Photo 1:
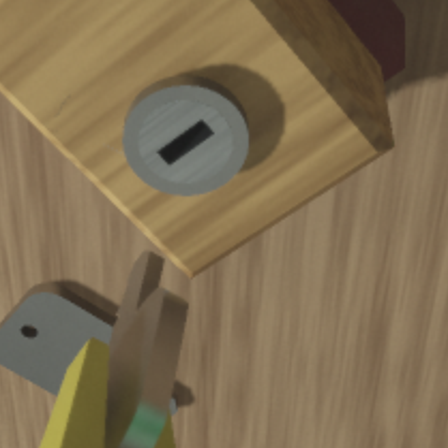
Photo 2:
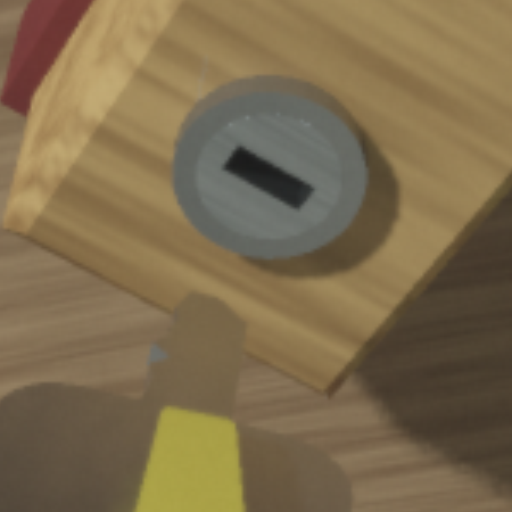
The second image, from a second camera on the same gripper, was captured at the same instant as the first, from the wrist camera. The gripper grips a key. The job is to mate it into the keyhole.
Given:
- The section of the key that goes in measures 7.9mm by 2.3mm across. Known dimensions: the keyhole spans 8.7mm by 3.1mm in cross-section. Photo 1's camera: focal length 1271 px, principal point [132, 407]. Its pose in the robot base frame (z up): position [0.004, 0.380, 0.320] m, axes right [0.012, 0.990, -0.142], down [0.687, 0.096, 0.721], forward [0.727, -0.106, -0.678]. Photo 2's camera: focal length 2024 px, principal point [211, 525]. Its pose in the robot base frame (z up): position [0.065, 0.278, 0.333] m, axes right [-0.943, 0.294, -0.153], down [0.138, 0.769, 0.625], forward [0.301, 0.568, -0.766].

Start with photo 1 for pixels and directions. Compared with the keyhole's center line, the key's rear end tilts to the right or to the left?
left
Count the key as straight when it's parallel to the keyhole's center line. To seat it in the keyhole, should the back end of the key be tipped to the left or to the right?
right
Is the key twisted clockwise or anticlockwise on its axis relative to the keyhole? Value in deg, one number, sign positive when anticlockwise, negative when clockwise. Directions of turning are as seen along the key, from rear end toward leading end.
19.2
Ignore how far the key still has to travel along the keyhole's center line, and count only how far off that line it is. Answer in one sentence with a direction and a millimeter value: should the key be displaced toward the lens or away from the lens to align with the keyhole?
It should be displaced 4 mm toward the lens.
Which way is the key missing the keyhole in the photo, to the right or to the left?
It's missing it to the left.
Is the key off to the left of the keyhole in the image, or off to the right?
It's off to the left.
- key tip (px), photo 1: [145, 261]
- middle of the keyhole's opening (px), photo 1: [185, 142]
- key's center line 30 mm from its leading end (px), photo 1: [108, 412]
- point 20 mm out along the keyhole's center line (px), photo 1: [181, 219]
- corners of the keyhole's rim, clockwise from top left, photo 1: [156, 151], [201, 118], [215, 133], [169, 165]
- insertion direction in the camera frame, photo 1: [0.06, -0.67, 0.74]
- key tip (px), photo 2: [202, 305]
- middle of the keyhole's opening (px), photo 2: [268, 178]
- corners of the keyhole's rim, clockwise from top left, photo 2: [238, 144], [316, 188], [298, 210], [221, 167]
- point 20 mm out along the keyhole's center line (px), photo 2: [260, 303]
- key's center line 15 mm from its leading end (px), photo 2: [182, 404]
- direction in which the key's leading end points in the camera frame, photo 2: [0.10, -0.61, 0.79]
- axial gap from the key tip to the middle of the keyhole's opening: 25 mm
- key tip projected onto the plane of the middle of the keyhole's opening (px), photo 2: [218, 147]
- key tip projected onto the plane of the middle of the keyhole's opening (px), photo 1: [154, 162]
